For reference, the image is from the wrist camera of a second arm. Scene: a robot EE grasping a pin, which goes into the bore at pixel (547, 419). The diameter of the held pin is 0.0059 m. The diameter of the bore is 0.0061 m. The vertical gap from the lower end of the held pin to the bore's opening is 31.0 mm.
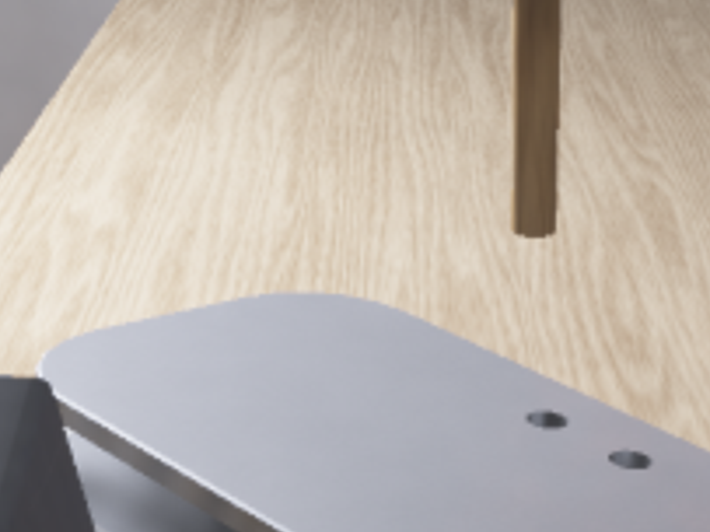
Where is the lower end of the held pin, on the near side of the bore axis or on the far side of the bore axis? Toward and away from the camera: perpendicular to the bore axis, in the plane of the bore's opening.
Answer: Near side

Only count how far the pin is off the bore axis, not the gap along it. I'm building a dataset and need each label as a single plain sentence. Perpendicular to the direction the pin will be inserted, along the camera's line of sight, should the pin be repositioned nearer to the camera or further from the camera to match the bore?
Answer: It should be repositioned further from the camera.

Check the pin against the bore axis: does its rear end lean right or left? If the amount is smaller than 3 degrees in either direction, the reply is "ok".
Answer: Left

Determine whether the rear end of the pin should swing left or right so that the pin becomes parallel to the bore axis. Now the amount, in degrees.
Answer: 4.7 degrees right

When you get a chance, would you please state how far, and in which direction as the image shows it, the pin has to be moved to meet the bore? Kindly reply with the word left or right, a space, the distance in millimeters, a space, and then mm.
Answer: right 4.6 mm

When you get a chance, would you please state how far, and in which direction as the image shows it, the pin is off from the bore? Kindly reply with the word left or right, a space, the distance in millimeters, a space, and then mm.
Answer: left 4.6 mm
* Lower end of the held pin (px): (533, 230)
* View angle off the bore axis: 66.7 degrees
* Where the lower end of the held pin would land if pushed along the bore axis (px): (511, 447)
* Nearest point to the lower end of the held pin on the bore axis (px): (570, 209)
